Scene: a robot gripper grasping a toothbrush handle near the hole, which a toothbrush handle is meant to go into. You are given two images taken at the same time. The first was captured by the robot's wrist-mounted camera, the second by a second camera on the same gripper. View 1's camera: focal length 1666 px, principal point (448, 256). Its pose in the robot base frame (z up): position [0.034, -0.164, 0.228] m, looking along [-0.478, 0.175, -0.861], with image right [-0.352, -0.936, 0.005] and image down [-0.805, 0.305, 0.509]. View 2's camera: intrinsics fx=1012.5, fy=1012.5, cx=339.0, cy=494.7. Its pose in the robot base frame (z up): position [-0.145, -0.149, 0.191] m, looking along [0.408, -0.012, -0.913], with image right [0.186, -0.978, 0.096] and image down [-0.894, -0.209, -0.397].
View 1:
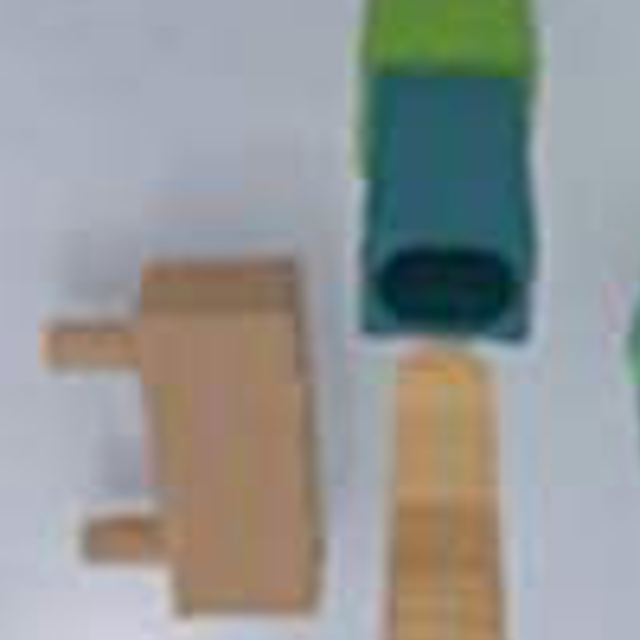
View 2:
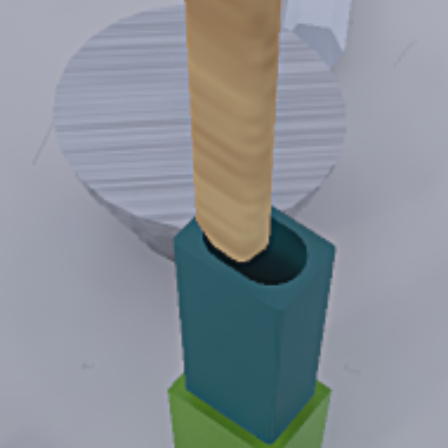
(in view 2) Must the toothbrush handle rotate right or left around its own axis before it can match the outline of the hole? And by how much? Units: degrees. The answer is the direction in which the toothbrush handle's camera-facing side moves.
2 degrees right
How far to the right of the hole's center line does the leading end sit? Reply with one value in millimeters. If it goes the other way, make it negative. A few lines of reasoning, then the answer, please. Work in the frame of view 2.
Leading end at (232, 245), hole at (255, 244)
Gap along the axis ≈ 5.1 mm
Pushed straight in, it lands at (232, 267)
Its miss has a component of 22.4 px left
Scale that way ≈ 7.11 px/mm
Offset = 22.4 / 7.11 = 3.2 mm
Answer: -3.2
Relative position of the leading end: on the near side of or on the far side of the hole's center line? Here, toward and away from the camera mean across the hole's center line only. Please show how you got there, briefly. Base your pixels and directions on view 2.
View 2: leading end at (232, 245), hole at (255, 244)
View 1: leading end at (443, 353), hole at (446, 287)
Let g be the gap along the axis, d the offset away from view 2's camera, and s the offset to the right in view 2
s ≈ -3.2 mm
In view 2 it looks -0.3 mm out along the axis: 0.61 g + 0.8 d + 0.01 s = -0.3
In view 1 it looks 7.1 mm out along the axis: 0.53 g - 0.72 d - 0.46 s = 7.1
Solving: g = 5.0 mm, d = -4.1 mm
Answer: Near side
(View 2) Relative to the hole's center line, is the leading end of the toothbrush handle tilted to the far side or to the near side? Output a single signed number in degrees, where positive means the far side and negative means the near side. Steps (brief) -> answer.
If it were straight, the toothbrush handle would be seen about 37° from end-on
It's seen about 37° from end-on
Its rear end leans 37 - 37 = 0°
Answer: 0
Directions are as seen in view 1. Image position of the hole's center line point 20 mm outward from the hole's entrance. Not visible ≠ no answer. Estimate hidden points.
(447, 393)
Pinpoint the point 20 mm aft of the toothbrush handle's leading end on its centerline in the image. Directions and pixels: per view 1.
(444, 467)
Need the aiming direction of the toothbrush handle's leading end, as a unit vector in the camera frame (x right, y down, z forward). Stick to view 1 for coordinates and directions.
[0.00, -0.51, 0.86]
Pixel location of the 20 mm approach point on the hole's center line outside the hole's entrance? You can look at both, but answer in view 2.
(258, 144)
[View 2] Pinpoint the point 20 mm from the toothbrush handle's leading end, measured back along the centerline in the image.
(232, 139)
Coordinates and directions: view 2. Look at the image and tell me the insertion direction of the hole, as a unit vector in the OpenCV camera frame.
[-0.10, 0.40, 0.91]
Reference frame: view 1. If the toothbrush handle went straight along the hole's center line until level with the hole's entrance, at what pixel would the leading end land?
(443, 327)
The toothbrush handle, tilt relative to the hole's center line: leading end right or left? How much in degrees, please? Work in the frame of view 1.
0 degrees
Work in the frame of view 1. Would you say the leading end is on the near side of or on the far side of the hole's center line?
Far side
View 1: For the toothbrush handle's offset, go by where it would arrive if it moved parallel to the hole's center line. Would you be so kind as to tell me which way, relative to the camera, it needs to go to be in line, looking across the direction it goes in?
Toward the camera
